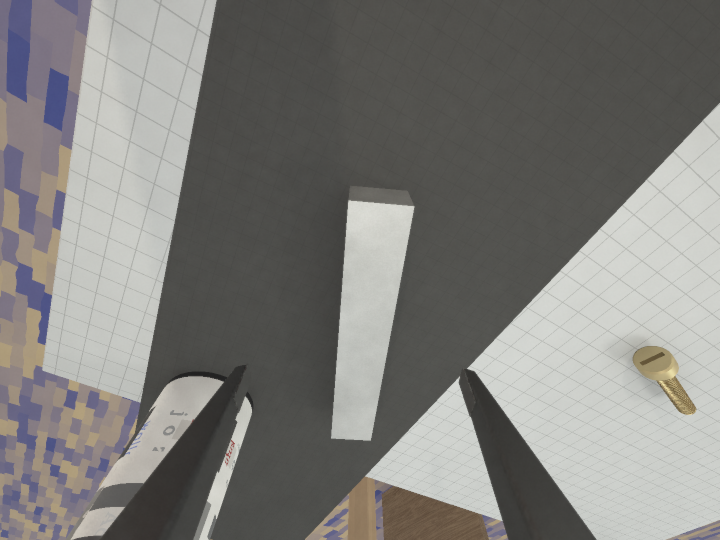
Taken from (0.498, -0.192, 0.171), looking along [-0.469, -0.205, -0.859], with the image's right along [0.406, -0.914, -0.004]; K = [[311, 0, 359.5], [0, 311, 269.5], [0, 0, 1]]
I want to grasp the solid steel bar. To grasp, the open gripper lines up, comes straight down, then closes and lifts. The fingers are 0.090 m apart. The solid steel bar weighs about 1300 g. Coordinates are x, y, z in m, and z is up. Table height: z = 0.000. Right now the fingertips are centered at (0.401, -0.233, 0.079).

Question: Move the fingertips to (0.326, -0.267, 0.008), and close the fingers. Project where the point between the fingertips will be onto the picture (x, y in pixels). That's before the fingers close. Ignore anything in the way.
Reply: (358, 372)

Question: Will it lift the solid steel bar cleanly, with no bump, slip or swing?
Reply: No.

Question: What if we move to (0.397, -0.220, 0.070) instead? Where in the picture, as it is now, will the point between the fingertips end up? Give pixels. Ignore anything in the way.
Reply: (327, 353)

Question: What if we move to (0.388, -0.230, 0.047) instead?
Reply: (341, 338)

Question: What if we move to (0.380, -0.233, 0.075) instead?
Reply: (338, 394)

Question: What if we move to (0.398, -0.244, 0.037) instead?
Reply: (373, 321)
